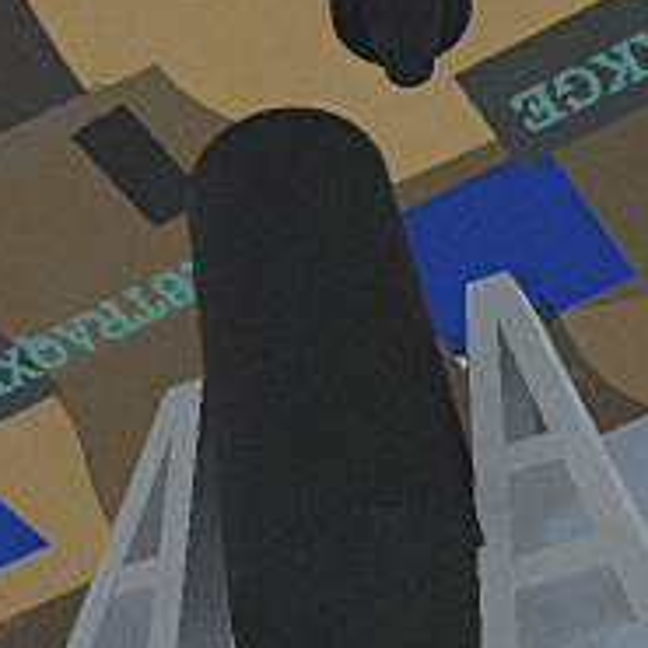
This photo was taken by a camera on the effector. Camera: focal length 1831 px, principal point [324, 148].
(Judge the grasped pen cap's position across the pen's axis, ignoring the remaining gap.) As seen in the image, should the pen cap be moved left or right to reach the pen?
Right

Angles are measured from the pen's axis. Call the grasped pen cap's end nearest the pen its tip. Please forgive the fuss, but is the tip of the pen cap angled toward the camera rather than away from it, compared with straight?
No

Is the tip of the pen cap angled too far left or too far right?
Too far left

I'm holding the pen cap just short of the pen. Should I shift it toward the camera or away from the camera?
I should shift it toward the camera.

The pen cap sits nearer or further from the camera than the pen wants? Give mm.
Further, 10.5 mm.
